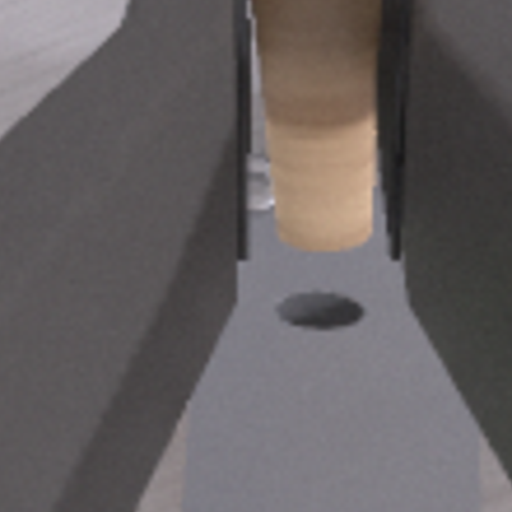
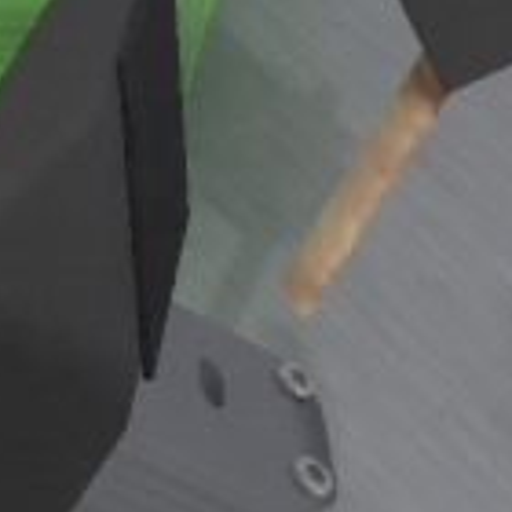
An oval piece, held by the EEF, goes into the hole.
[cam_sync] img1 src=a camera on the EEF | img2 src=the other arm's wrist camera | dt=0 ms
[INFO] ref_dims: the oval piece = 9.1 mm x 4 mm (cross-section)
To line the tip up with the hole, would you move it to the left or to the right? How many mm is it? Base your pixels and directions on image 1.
left, 0.1 mm

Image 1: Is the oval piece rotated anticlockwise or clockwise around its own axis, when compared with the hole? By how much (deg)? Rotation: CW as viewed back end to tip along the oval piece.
anticlockwise, 3°

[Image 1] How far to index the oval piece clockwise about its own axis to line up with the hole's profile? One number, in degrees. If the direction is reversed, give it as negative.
3

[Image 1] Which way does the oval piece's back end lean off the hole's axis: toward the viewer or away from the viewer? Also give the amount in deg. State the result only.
toward, 10°
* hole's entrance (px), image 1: [319, 309]
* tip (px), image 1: [324, 231]
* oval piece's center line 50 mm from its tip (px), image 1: [316, 16]
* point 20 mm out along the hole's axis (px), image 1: [324, 218]
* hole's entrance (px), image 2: [213, 382]
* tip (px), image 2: [297, 292]
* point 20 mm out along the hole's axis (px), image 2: [310, 279]
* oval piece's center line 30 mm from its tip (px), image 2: [414, 106]
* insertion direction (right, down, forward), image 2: [-0.65, 0.70, 0.30]
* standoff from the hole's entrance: 17.5 mm
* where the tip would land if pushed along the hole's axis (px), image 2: [212, 382]
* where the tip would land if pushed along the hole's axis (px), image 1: [320, 310]
